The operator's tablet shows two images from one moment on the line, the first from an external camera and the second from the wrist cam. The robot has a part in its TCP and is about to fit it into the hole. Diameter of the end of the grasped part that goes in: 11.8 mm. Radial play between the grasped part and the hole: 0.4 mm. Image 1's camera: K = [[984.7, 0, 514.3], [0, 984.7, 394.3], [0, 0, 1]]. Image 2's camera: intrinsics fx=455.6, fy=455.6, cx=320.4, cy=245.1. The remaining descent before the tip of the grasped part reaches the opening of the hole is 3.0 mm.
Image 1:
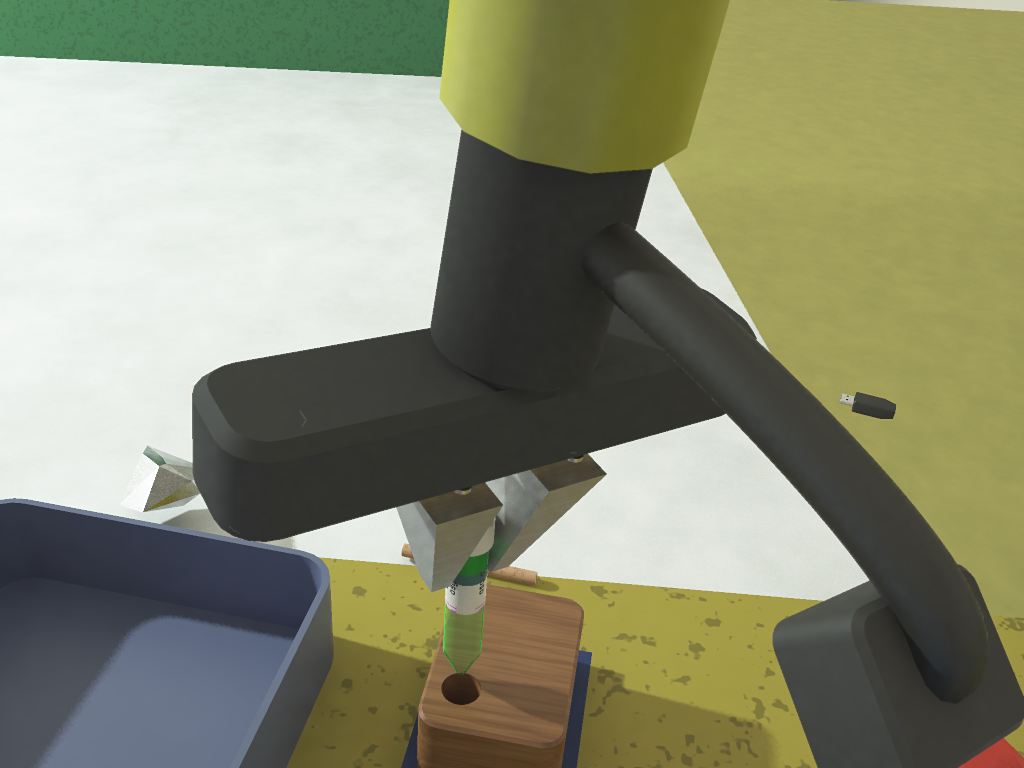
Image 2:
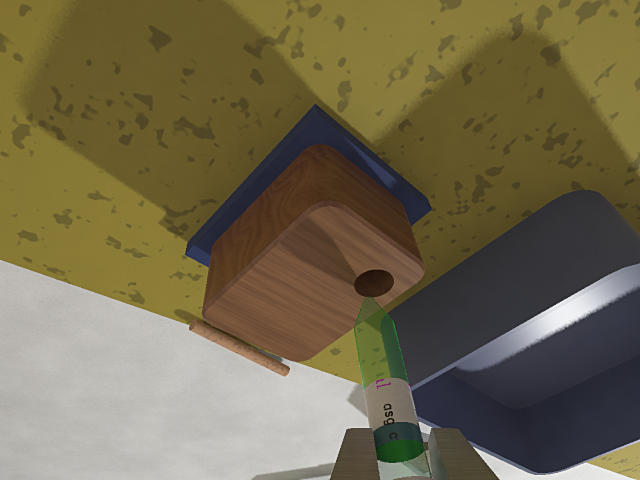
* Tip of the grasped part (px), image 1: (461, 671)
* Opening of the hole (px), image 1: (461, 688)
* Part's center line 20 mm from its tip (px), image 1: (463, 626)
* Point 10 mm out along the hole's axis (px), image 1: (462, 666)
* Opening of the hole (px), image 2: (373, 283)
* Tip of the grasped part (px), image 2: (368, 299)
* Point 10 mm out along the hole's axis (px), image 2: (379, 308)
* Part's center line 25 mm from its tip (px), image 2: (382, 369)
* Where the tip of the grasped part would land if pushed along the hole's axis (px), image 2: (366, 292)
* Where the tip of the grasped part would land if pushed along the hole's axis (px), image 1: (460, 677)
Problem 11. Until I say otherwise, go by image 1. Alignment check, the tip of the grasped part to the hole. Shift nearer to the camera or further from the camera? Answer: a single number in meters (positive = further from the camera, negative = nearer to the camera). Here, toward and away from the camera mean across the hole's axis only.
-0.0042
